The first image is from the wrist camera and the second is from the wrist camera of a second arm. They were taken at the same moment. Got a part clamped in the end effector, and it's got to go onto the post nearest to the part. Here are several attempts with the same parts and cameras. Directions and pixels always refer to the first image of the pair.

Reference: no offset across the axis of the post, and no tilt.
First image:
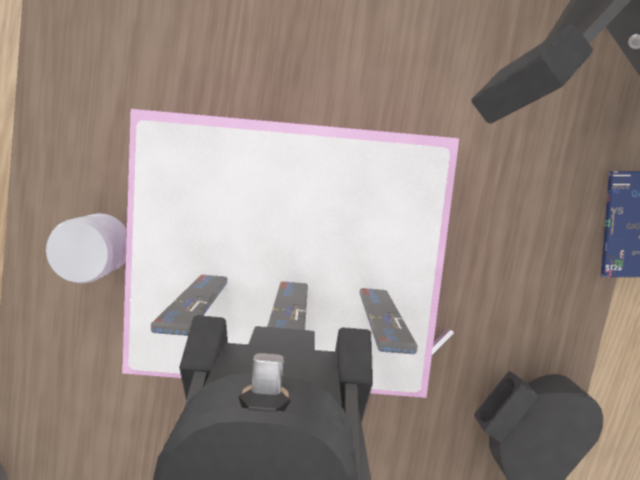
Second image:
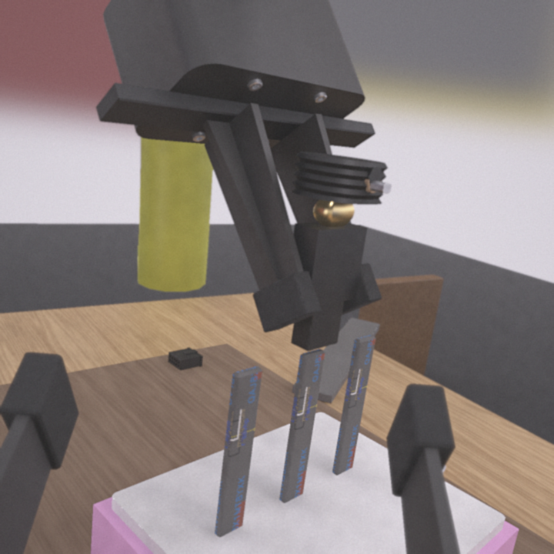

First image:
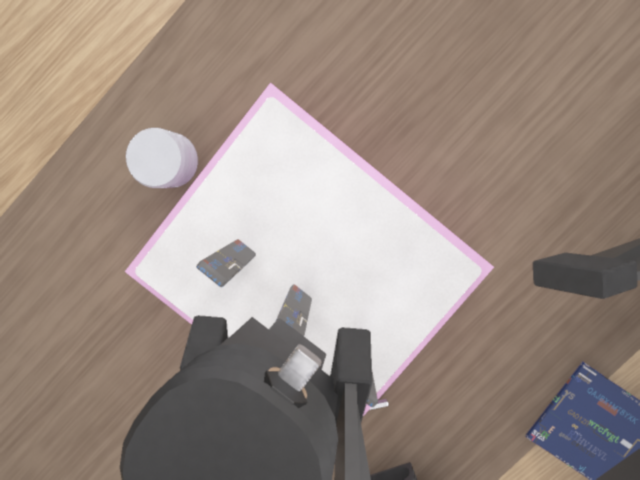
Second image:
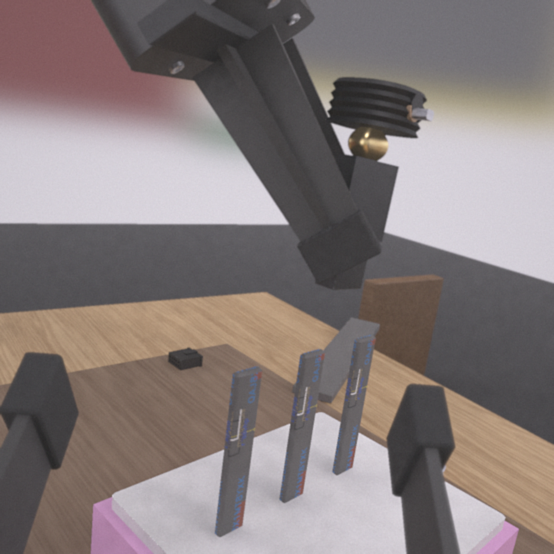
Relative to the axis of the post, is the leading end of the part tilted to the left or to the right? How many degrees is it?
right, 5°
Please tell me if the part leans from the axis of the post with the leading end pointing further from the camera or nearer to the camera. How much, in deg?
further, 2°
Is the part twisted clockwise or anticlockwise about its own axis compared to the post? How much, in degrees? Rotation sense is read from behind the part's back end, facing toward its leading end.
anticlockwise, 3°
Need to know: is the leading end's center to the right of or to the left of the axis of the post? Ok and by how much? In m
right, 0.0027 m
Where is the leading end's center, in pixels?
(293, 347)
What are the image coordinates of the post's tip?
(287, 335)
